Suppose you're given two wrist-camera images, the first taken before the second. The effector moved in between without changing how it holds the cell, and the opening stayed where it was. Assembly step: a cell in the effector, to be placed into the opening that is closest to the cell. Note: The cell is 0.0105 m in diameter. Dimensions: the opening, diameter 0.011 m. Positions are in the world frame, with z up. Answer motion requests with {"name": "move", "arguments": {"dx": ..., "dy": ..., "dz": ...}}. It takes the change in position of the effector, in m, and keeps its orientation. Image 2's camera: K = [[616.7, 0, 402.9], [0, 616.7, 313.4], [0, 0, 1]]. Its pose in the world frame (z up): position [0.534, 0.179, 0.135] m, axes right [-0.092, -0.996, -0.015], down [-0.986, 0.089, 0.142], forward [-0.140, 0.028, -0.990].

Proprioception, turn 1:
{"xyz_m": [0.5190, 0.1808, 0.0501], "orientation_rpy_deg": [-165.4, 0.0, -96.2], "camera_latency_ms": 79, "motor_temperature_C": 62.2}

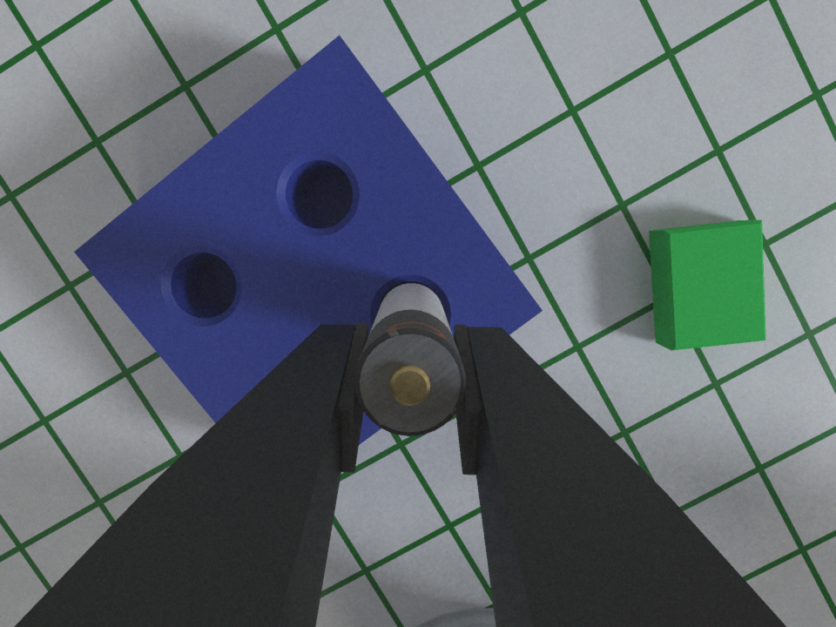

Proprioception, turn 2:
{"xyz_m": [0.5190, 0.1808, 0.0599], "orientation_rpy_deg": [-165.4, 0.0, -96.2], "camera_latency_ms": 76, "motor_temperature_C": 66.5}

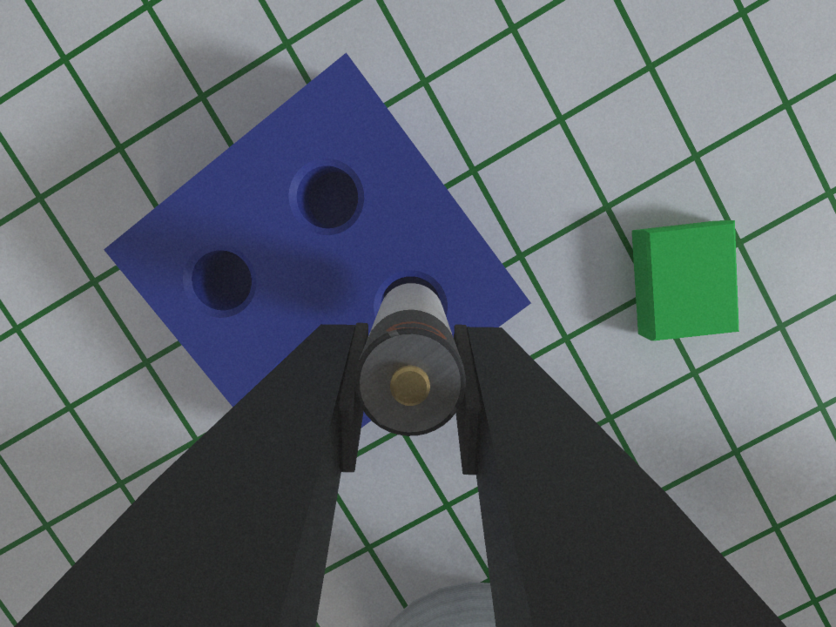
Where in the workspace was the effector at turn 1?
[0.5190, 0.1808, 0.0501]

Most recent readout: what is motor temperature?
66.5 C

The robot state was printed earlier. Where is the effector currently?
[0.5190, 0.1808, 0.0599]
